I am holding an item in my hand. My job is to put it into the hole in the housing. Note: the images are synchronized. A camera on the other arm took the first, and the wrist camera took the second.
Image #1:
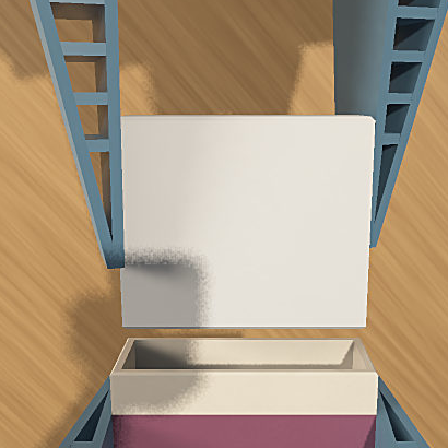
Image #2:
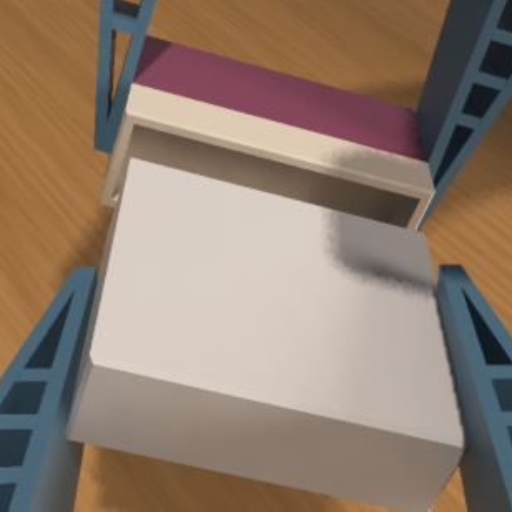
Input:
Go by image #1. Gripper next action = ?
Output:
It's lined up and straight, so guide it straight in.

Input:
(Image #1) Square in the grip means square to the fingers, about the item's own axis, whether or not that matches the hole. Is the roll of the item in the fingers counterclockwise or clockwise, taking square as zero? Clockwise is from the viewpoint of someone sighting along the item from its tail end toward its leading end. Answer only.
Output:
clockwise
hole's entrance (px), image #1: (244, 353)
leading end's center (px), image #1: (244, 317)
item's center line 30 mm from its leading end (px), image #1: (244, 155)
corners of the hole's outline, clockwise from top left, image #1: (134, 339), (353, 339), (367, 369), (121, 369)
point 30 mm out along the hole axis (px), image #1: (244, 196)
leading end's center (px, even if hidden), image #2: (266, 229)
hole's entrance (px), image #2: (265, 199)
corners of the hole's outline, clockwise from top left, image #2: (134, 123), (420, 199), (386, 269), (111, 199)
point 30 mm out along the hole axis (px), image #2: (266, 348)
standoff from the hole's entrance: 7.3 mm
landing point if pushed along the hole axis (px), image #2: (266, 198)
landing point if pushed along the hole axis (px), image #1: (244, 354)

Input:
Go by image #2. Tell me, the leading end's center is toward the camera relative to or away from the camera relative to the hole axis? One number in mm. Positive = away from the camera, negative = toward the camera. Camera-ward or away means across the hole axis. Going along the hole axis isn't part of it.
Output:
-0.3
